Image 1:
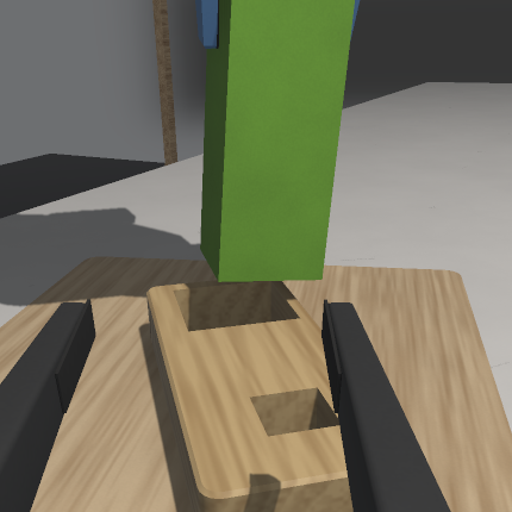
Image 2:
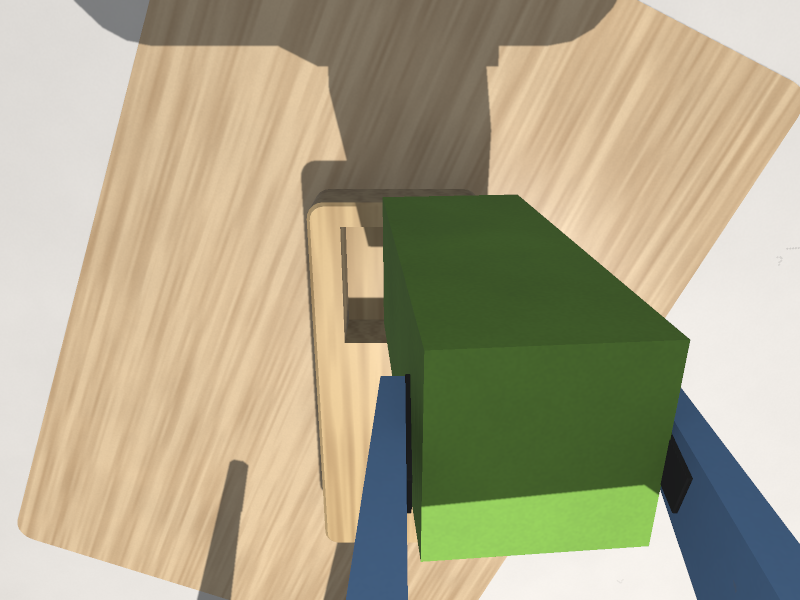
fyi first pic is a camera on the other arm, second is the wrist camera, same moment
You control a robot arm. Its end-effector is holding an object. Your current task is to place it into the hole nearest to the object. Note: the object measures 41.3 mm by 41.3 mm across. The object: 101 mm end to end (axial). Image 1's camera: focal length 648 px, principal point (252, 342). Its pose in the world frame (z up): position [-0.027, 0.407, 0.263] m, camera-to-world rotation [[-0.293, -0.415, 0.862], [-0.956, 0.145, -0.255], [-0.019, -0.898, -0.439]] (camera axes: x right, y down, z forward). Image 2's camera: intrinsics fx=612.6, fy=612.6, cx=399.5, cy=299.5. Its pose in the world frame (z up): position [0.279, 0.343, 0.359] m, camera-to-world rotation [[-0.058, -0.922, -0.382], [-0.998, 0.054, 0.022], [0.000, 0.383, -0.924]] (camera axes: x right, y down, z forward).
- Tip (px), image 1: (258, 263)
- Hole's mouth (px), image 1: (233, 303)
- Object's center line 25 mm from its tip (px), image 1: (262, 203)
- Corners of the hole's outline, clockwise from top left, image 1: (173, 290), (270, 280), (300, 318), (188, 331)
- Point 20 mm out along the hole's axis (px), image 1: (231, 255)
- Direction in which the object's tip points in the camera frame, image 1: [-0.07, 0.91, 0.42]
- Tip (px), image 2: (448, 260)
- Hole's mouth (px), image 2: (404, 287)
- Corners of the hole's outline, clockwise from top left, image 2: (340, 226), (469, 226), (464, 343), (344, 343)
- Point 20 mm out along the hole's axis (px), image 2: (405, 310)
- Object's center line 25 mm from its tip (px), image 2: (463, 289)
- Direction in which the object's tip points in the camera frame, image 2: [-0.09, -0.38, 0.92]
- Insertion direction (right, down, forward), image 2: [0.00, -0.38, 0.92]
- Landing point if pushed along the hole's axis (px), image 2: (446, 250)
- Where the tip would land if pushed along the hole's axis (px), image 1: (258, 288)
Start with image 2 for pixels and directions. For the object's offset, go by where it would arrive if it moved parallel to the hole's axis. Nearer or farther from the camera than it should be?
nearer
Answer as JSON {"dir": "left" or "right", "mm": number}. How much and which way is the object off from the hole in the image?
{"dir": "right", "mm": 15.2}
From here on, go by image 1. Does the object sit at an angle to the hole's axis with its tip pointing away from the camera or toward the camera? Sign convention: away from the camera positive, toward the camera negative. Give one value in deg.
-1
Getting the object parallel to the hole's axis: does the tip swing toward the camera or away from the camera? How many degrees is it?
1 degree away
